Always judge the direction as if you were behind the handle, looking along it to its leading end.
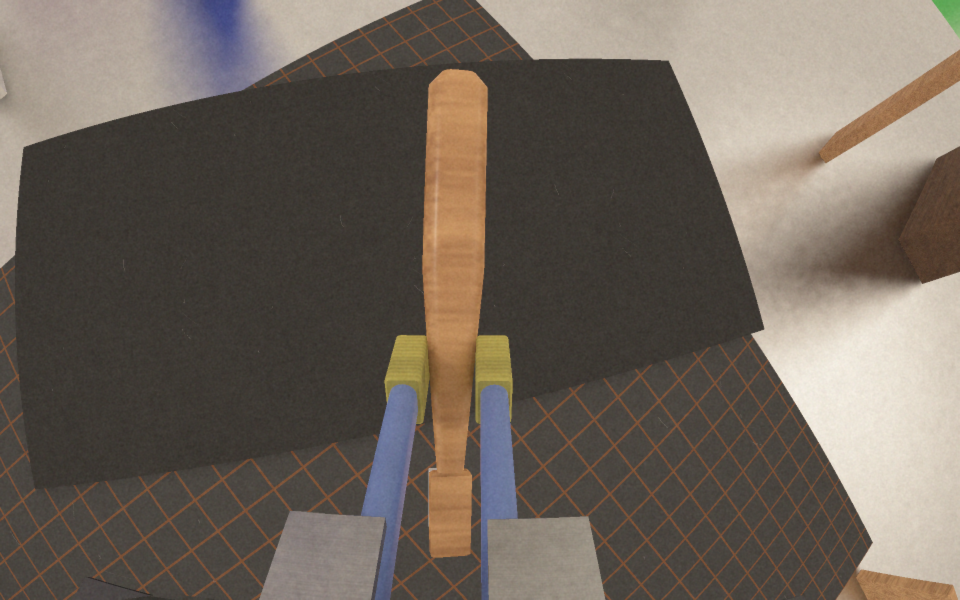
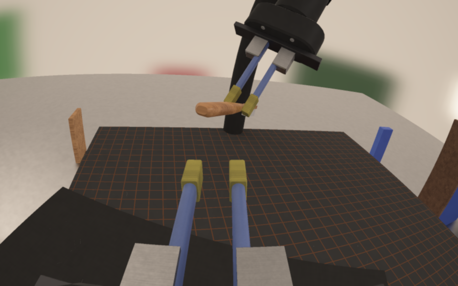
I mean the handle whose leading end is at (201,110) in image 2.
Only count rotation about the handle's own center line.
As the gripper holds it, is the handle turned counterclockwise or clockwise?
Clockwise
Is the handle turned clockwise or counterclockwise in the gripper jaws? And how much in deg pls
12° clockwise
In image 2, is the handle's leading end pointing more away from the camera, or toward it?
Toward
